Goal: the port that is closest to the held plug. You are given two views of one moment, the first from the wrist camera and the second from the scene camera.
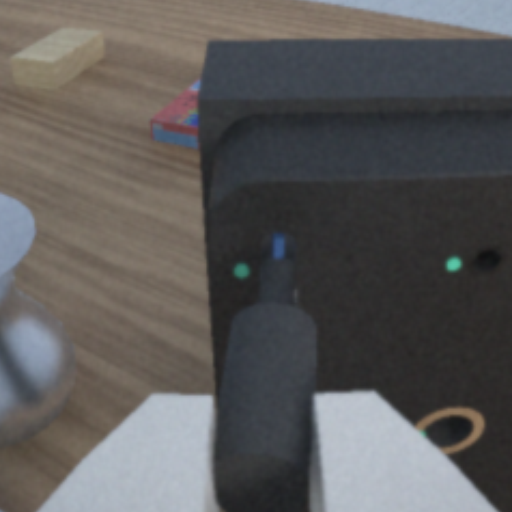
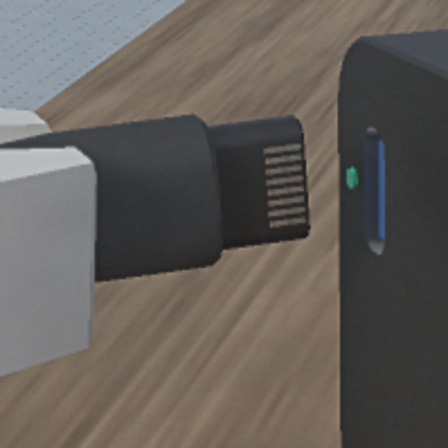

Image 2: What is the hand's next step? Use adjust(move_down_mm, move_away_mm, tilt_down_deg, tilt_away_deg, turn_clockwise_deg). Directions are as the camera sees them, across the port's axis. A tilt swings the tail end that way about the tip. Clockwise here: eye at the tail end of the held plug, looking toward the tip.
adjust(2.1, 0.5, -2, -6, 0)
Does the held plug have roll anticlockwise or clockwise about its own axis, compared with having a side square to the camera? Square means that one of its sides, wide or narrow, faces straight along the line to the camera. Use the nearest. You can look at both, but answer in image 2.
clockwise
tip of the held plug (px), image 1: (279,291)
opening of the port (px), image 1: (278,269)
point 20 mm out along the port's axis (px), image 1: (283,372)
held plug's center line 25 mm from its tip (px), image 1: (263,451)
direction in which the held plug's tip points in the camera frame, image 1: [0.09, -0.45, 0.89]
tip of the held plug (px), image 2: (301,176)
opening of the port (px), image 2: (374,190)
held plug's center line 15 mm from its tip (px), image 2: (149,197)
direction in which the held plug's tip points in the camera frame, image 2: [0.98, -0.12, 0.14]
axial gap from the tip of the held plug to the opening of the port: 7.5 mm
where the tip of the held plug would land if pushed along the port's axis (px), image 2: (373,168)
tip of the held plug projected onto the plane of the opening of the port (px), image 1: (277,257)
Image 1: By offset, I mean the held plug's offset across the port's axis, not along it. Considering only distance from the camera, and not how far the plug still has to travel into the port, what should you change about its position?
Move it farther from the camera
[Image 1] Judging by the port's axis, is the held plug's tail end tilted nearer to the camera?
no
